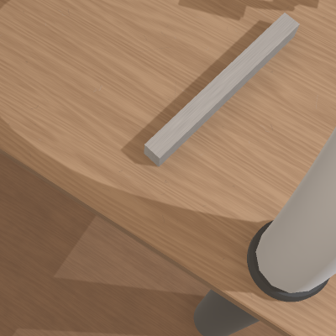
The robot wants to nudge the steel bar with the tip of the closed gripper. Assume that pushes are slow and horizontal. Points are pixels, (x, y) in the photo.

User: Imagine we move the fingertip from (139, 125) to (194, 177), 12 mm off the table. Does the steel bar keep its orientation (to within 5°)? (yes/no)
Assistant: no
